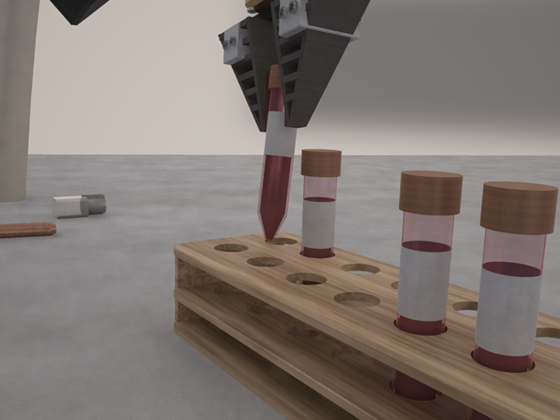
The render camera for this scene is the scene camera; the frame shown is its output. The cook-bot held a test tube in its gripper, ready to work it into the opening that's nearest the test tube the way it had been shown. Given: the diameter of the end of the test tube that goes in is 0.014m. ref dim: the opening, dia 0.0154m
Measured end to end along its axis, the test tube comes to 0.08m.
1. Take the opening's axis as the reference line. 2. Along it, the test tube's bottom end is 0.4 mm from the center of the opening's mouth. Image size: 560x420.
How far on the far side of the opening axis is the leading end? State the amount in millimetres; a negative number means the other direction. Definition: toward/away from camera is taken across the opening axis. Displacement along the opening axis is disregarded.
-2
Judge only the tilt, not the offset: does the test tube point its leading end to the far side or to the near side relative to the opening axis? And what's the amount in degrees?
Near side, 7°
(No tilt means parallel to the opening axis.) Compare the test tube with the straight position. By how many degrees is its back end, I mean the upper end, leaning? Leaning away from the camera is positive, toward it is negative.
+7°
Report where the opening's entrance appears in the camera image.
(281, 241)
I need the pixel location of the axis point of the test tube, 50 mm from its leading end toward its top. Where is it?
(281, 133)
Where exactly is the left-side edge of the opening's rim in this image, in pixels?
(264, 240)
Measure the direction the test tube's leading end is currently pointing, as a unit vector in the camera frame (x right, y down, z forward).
[-0.11, 0.99, 0.05]
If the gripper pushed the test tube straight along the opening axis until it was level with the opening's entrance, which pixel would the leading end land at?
(269, 241)
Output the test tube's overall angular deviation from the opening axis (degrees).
9°
